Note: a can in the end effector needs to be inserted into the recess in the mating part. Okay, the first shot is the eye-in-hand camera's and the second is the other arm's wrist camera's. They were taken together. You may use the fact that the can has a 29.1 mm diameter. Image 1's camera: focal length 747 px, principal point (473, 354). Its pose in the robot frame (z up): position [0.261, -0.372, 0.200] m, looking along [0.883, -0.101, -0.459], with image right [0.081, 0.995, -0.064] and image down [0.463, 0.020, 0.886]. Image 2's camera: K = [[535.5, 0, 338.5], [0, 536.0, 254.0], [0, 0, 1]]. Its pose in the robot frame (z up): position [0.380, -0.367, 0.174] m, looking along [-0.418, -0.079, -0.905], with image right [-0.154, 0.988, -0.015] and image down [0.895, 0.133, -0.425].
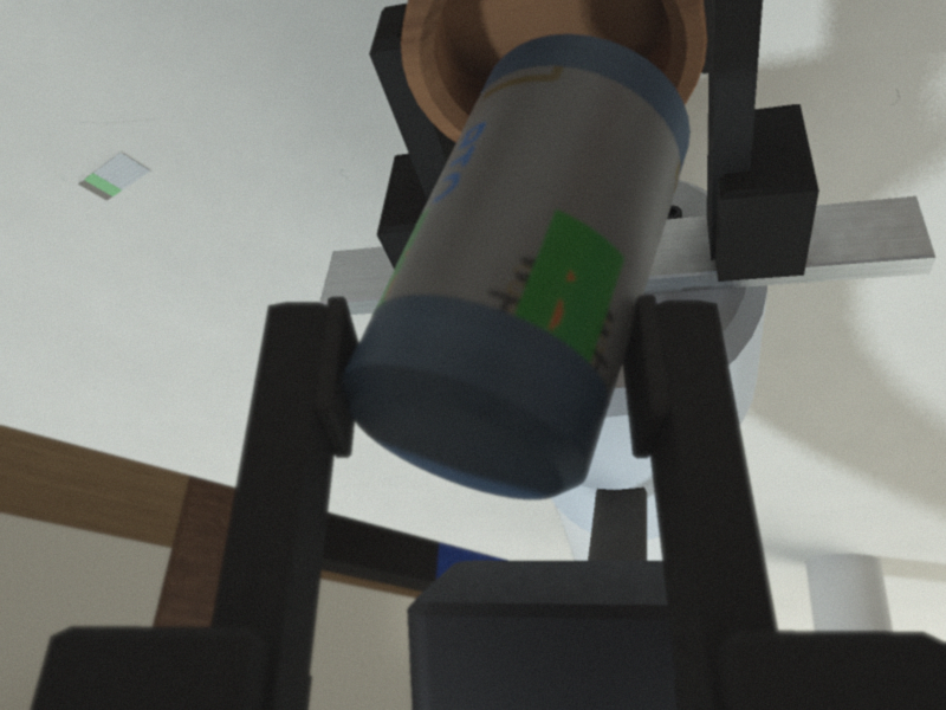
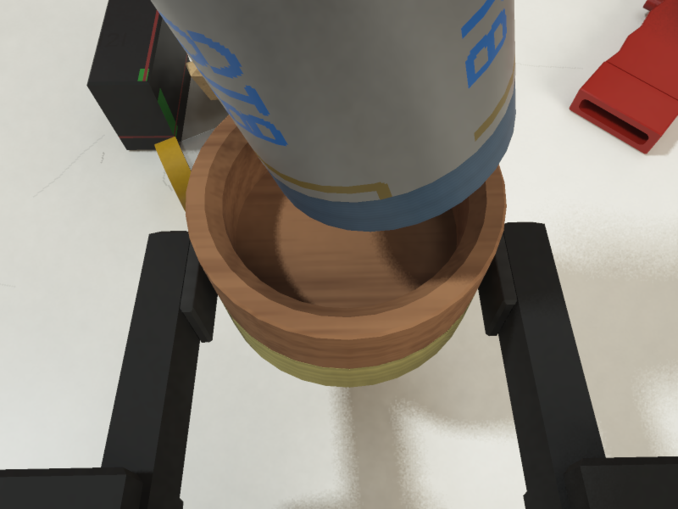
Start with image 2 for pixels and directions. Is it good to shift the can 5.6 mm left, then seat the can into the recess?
No. Tilt the can's rear end 16° right, pivoting on its leading end. Then make that move, and slide it straight in.
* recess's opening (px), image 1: (550, 65)
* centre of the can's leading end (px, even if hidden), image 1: (587, 114)
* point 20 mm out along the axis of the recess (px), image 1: (545, 166)
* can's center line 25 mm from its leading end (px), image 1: (532, 254)
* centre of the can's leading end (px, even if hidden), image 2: (389, 135)
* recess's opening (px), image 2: (344, 185)
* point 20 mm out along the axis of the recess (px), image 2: (342, 76)
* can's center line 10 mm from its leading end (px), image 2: (369, 73)
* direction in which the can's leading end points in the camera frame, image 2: [0.29, 0.46, 0.84]
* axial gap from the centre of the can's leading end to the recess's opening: 10.8 mm
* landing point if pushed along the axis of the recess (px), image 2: (384, 186)
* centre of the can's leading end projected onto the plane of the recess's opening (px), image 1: (588, 62)
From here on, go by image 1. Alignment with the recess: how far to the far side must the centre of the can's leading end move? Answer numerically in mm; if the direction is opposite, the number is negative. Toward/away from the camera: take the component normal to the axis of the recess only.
0.5
